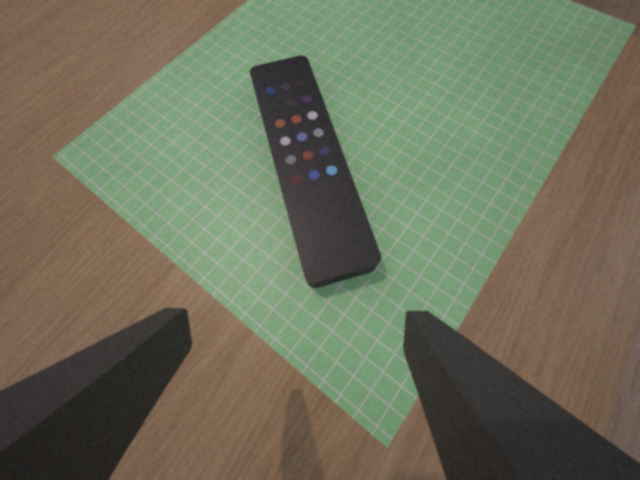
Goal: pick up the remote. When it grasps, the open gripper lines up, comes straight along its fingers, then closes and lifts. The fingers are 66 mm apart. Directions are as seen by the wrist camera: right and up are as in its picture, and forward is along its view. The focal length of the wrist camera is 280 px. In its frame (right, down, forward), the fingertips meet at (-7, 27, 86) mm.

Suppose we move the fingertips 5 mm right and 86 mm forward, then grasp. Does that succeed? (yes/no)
no
